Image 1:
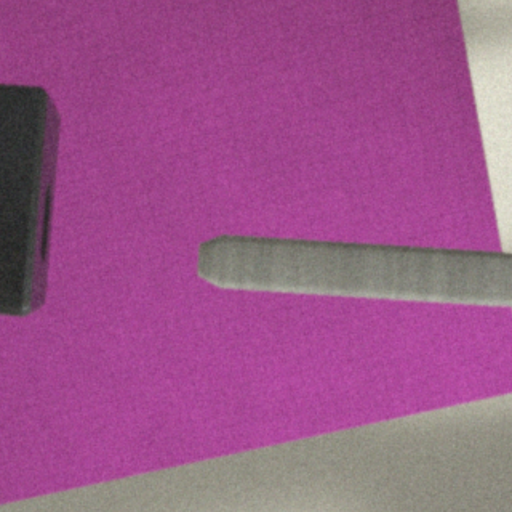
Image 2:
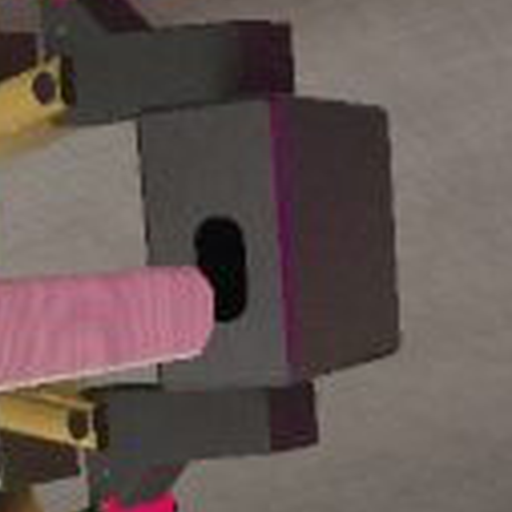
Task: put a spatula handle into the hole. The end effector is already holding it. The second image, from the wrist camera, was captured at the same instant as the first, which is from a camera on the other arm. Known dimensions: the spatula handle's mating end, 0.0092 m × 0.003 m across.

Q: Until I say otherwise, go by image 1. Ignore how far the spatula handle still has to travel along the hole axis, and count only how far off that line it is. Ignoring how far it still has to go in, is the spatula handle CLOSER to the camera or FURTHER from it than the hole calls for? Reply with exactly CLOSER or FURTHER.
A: FURTHER
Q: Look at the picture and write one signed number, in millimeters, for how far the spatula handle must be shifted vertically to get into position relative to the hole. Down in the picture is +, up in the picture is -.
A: -4.0 mm
